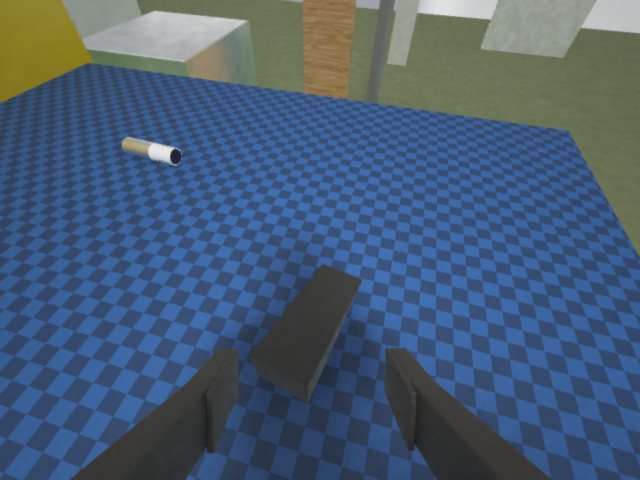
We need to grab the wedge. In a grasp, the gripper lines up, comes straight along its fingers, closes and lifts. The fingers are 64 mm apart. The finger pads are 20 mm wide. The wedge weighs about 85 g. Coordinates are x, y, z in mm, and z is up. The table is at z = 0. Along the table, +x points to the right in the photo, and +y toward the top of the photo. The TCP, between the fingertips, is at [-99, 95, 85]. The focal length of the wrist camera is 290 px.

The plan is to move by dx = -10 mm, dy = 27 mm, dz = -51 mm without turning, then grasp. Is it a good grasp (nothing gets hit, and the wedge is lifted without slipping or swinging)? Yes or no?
Yes

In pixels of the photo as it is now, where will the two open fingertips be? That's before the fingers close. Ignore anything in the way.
[245, 349] and [346, 349]

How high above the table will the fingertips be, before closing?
34 mm

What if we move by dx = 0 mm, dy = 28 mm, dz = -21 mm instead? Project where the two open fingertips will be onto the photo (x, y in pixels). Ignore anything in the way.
[255, 329] and [370, 329]

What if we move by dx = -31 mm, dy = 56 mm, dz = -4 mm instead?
[203, 269] and [315, 269]

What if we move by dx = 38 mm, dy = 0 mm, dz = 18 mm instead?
[327, 357] and [489, 357]

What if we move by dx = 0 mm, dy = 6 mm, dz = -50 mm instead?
[257, 385] and [366, 384]

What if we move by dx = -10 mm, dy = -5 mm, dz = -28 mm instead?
[227, 397] and [355, 396]

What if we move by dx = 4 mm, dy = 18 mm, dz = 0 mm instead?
[253, 331] and [387, 331]

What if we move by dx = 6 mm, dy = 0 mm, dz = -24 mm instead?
[260, 385] and [387, 384]
